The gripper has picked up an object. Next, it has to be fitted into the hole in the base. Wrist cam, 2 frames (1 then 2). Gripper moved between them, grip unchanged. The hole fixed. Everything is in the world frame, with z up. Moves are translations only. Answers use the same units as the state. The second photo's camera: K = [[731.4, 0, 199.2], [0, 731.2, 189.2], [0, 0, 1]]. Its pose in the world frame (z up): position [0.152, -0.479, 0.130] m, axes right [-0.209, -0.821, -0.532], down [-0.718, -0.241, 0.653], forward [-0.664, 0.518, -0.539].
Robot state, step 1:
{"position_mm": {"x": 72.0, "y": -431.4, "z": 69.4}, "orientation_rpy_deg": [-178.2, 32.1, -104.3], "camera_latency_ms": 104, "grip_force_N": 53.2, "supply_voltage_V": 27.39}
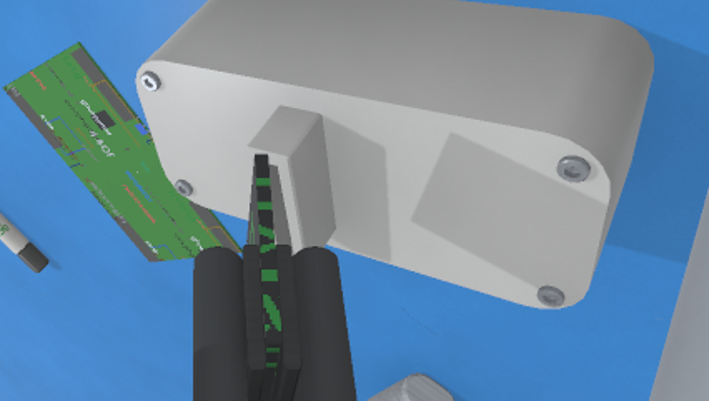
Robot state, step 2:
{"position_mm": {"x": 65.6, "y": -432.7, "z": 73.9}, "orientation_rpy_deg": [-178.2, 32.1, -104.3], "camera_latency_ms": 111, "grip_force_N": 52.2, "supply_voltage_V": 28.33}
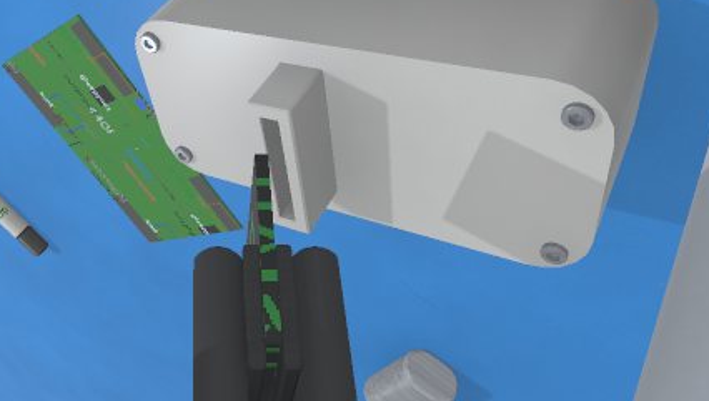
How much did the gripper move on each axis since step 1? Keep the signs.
{"x": -6.4, "y": -1.3, "z": 4.5}
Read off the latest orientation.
[-178.2, 32.1, -104.3]
